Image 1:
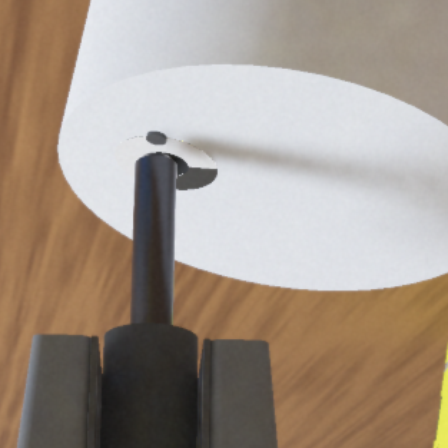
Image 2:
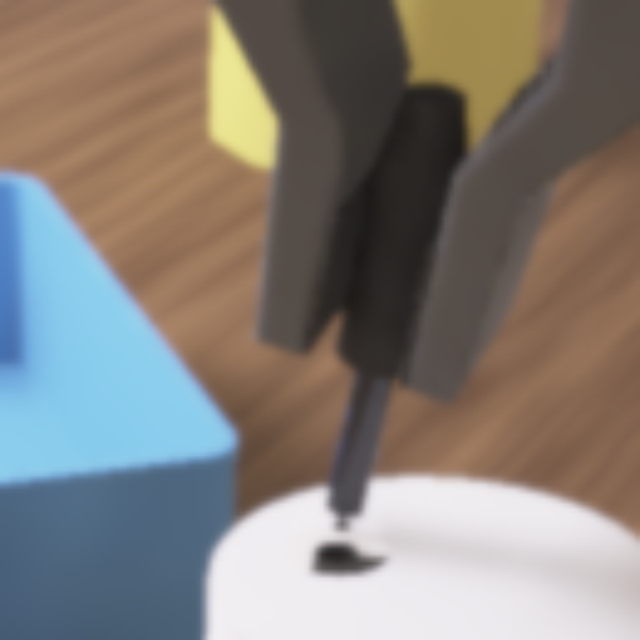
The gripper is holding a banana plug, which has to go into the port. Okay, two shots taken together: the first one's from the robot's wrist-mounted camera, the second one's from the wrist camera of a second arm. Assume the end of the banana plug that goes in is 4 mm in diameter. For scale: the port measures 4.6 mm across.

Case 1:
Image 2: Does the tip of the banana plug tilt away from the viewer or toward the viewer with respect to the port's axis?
away

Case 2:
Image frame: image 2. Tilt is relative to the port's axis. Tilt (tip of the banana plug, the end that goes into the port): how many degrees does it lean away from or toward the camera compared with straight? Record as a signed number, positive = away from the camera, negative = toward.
5°

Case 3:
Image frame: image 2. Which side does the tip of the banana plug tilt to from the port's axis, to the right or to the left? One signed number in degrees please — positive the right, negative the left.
-9

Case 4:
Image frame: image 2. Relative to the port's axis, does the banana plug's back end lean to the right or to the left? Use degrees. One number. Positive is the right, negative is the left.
9

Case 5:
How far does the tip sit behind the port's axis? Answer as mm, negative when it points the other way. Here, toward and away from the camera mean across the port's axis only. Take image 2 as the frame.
4.4

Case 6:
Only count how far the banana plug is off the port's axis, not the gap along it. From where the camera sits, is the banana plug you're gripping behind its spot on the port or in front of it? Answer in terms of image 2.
Behind

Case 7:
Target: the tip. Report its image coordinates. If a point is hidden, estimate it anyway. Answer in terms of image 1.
(155, 159)

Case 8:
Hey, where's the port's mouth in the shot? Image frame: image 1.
(166, 163)

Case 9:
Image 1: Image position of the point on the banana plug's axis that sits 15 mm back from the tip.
(151, 307)

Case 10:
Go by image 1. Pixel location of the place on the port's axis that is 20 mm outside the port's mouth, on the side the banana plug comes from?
(127, 350)

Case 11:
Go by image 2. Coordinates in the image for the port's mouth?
(336, 551)

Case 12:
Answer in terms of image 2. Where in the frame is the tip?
(343, 512)

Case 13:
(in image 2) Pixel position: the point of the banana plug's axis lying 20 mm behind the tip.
(383, 338)

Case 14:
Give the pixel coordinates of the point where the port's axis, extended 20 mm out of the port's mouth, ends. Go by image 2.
(345, 365)

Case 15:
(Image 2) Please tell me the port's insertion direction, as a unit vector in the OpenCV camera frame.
[-0.04, 0.92, 0.40]

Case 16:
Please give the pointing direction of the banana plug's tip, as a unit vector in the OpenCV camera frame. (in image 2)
[-0.18, 0.87, 0.47]

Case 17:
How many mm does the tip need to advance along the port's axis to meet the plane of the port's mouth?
2.1 mm

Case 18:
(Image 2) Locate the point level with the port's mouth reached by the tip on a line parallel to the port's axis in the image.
(342, 531)

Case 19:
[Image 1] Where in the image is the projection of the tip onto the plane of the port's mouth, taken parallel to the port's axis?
(159, 139)
